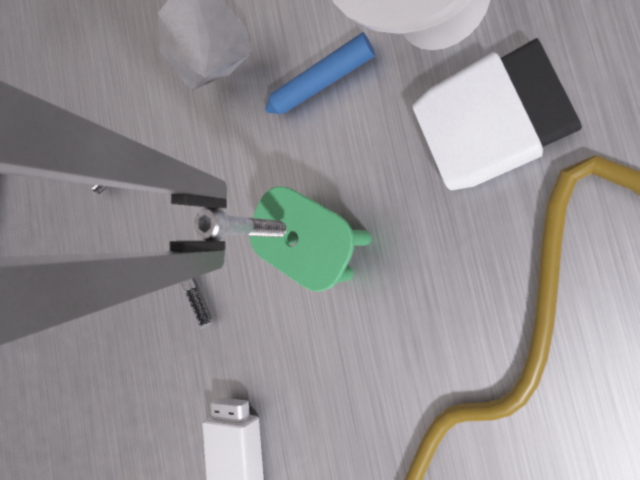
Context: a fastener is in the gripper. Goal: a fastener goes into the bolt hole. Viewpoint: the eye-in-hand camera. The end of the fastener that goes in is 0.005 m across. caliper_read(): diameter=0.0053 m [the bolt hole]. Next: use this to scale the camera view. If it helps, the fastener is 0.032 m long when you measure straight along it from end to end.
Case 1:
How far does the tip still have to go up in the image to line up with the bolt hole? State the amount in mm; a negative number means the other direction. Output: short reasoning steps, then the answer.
Tip at (280, 228), bolt hole at (291, 238)
Gap along the axis ≈ 5.9 mm
Pushed straight in, it lands at (290, 229)
Its miss has a component of 9.4 px up in the image
Scale that way ≈ 3.2 px/mm
Offset = 9.4 / 3.2 = 2.9 mm
Final answer: -2.9

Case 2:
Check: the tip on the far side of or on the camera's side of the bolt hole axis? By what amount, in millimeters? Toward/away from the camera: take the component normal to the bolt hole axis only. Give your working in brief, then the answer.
Tip at (280, 228), bolt hole at (291, 238)
Gap along the axis ≈ 5.9 mm
Pushed straight in, it lands at (290, 229)
Its miss has a component of 0.7 px away from the camera
Scale that way ≈ 2.7 px/mm
Offset = 0.7 / 2.7 = 0.3 mm
Final answer: far side, 0.3 mm

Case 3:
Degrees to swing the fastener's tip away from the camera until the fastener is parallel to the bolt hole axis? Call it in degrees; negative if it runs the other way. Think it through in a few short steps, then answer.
If it were straight, the fastener would be seen about 34° from end-on
It's seen about 34° from end-on
Its rear end leans 34 - 34 = 0°
Final answer: 0
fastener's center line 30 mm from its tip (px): (209, 224)
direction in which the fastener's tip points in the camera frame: [0.47, 0.01, 0.88]
